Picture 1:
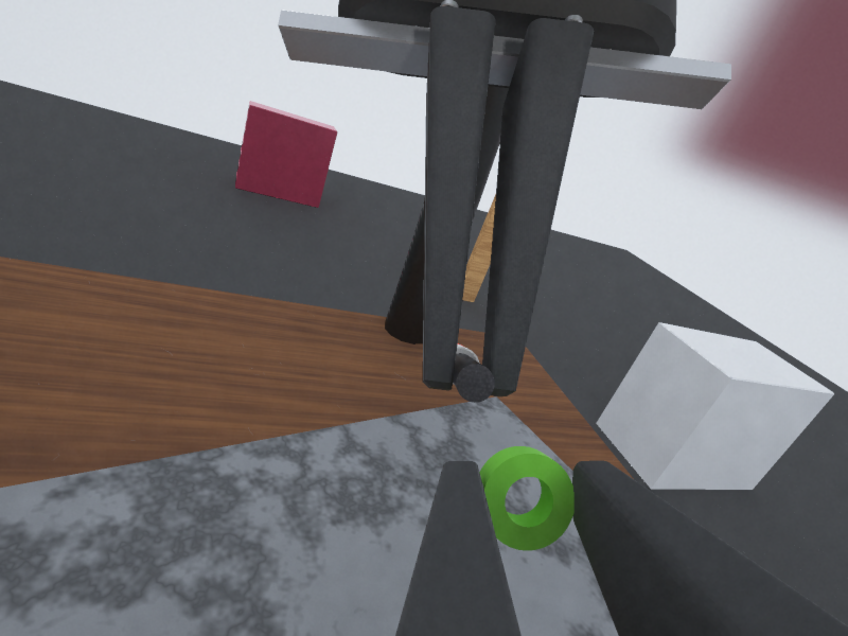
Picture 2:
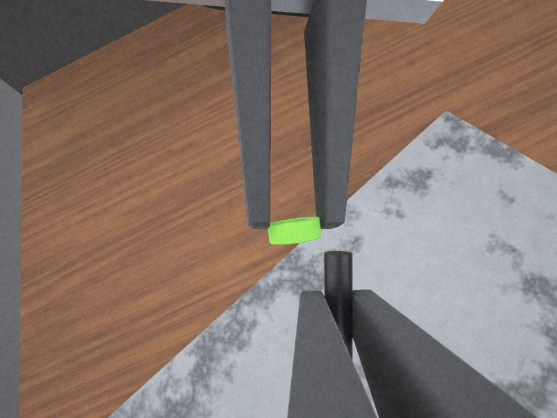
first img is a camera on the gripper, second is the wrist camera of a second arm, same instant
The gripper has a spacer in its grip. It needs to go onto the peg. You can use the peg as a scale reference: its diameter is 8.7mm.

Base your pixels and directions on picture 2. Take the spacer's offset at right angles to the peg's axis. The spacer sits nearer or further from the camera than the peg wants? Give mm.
Further, 20.8 mm.

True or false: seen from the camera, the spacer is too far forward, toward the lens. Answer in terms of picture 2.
False

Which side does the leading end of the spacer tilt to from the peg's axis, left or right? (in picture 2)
Right

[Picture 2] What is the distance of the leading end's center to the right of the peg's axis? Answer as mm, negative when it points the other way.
-14.6

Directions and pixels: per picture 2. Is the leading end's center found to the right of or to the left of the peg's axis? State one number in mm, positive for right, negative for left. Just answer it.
-14.6
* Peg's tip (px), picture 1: [475, 383]
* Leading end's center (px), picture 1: [518, 491]
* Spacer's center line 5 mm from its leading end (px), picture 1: [525, 498]
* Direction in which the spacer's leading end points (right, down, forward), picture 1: [-0.11, 0.03, 0.99]
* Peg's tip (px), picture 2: [338, 253]
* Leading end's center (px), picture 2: [295, 239]
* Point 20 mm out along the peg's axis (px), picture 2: [338, 189]
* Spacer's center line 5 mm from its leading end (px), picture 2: [293, 226]
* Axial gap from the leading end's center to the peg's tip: 1.6 mm
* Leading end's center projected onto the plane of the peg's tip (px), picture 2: [295, 243]
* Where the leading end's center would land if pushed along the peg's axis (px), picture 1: [517, 488]
